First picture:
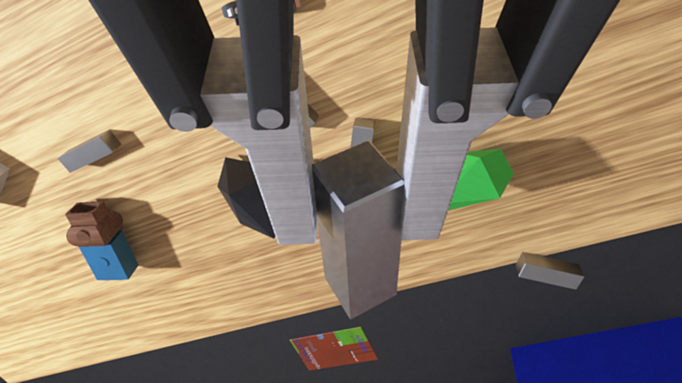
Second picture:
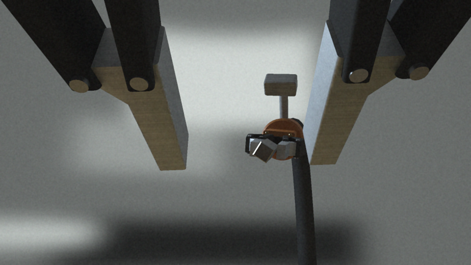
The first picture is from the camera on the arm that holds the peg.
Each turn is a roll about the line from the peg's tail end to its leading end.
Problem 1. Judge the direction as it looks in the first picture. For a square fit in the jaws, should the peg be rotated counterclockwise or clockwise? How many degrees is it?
28 degrees clockwise
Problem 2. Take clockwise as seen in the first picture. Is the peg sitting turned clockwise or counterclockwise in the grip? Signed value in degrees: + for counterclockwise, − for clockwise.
28
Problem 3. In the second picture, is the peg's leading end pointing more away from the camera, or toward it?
Toward
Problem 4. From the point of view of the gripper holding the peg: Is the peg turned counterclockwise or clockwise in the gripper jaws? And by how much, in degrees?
28 degrees counterclockwise
